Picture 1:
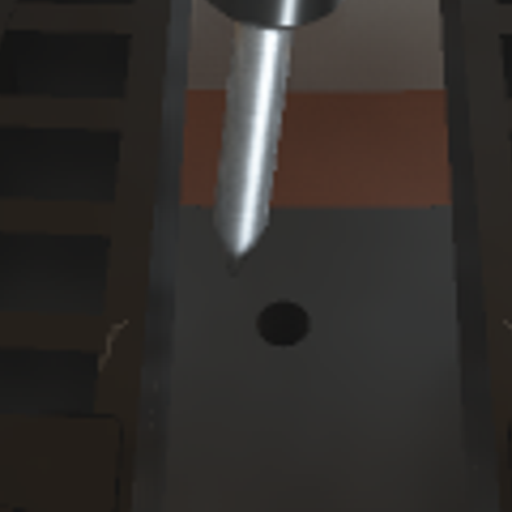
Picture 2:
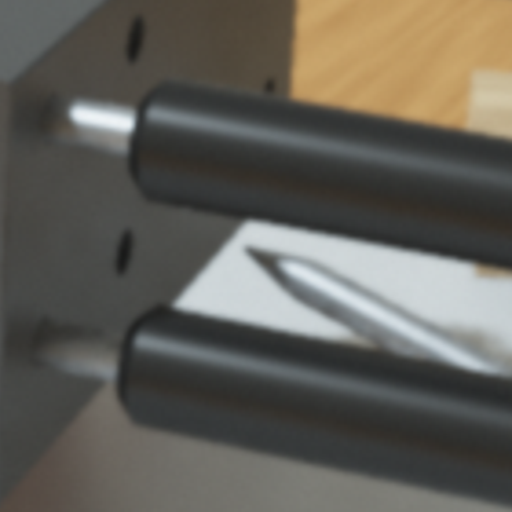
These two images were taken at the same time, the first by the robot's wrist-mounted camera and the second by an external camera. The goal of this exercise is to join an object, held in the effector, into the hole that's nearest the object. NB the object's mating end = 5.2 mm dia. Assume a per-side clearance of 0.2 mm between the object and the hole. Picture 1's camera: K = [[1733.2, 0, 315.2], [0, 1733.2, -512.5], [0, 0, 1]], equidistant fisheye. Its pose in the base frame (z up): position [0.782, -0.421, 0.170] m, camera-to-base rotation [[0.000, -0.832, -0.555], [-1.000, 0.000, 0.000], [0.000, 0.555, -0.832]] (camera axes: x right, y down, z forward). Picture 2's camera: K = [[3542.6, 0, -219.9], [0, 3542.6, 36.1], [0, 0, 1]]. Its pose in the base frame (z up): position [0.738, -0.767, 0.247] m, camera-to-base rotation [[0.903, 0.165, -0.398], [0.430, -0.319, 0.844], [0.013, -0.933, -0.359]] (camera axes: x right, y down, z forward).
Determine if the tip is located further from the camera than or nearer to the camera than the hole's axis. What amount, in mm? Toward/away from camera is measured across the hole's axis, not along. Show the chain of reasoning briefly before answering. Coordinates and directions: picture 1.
Picture 1: tip at (232, 274), hole at (283, 323)
Picture 2: tip at (244, 247), hole at (124, 252)
Let g be the gap along the axis, d the offset away from picture 1's camera, and s the offset to the right in picture 1
s ≈ -4.8 mm
In picture 1 it looks 5.1 mm out along the axis: 0.48 g + 0.88 d + 0.02 s = 5.1
In picture 2 it looks 13.1 mm out along the axis: 0.95 g + 0.15 d - 0.26 s = 13.1
Solving: g = 12.6 mm, d = -1.0 mm
Final answer: Nearer, 1.0 mm

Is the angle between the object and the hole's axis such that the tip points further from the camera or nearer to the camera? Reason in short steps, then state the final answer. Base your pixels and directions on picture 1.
Tip at (232, 274)
30 mm back along its center line: (263, 38)
If it were straight, that would be at (220, 100)
The difference has a component of 69.4 px further from the camera
At about 8.99 px/mm, that's 69.4 / 8.99 = 7.7 mm
Its tail end leans asin(7.7 / 30) = 15° that way, so its tip points nearer to the camera
Final answer: Nearer

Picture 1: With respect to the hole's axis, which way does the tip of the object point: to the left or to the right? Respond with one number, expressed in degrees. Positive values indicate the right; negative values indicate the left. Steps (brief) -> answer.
Tip at (232, 274)
30 mm back along its center line: (263, 38)
If it were straight, that would be at (220, 100)
The difference has a component of 45.3 px to the right
At about 11.49 px/mm, that's 45.3 / 11.49 = 3.9 mm
Its tail end leans asin(3.9 / 30) = 7° that way, so its tip points to the left
Final answer: -7
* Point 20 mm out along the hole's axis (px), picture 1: (280, 226)
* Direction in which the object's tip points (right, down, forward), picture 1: [-0.11, 0.94, 0.31]
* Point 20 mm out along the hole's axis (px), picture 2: (293, 286)
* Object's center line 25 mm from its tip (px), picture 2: (438, 352)
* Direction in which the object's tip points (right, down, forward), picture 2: [-0.81, -0.44, 0.38]
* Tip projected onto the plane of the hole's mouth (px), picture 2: (139, 226)
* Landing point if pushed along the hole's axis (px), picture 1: (237, 333)

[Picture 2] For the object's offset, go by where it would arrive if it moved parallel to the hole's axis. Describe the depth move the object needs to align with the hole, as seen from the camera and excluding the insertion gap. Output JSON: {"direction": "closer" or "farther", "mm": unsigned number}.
{"direction": "closer", "mm": 3.7}

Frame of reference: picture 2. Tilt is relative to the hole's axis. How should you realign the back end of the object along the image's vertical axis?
Tilt it up
